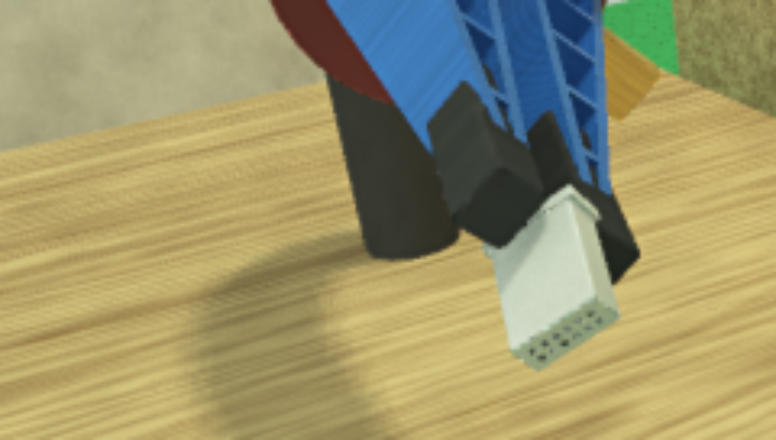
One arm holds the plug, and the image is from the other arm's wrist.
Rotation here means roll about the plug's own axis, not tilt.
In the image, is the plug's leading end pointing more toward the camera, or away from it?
toward
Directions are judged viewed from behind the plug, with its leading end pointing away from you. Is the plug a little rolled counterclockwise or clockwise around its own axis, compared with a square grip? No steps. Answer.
counterclockwise
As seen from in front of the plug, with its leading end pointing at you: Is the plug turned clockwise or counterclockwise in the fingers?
clockwise
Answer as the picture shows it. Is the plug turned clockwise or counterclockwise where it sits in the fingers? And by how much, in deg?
clockwise, 11°
